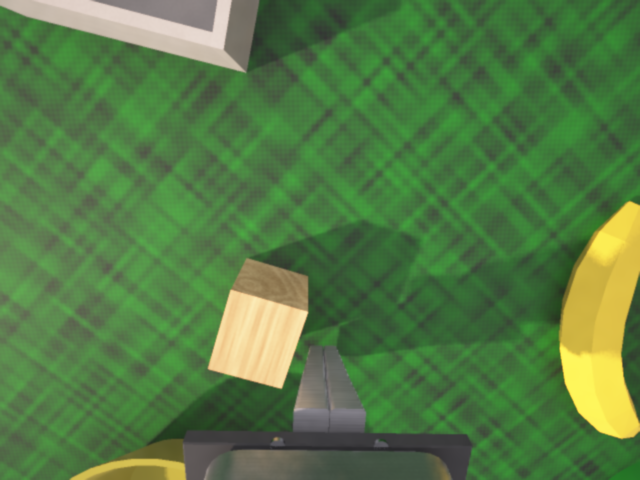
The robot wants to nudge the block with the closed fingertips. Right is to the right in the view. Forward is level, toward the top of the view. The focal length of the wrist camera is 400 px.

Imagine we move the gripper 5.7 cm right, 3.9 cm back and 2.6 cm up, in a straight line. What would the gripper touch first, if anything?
Nothing

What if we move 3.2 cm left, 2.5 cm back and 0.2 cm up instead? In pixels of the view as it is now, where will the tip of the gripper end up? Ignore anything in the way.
(258, 407)
